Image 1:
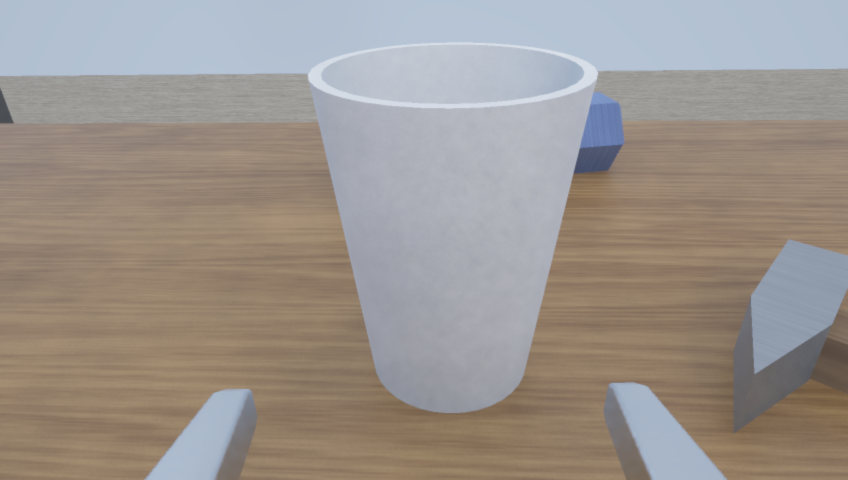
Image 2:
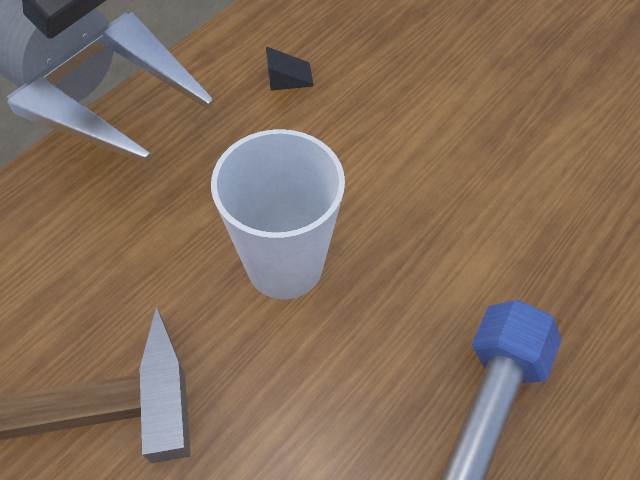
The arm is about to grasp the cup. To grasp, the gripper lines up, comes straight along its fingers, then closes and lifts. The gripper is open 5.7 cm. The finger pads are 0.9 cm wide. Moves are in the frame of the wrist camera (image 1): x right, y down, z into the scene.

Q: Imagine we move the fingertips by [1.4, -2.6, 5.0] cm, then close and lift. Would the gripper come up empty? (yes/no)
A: yes
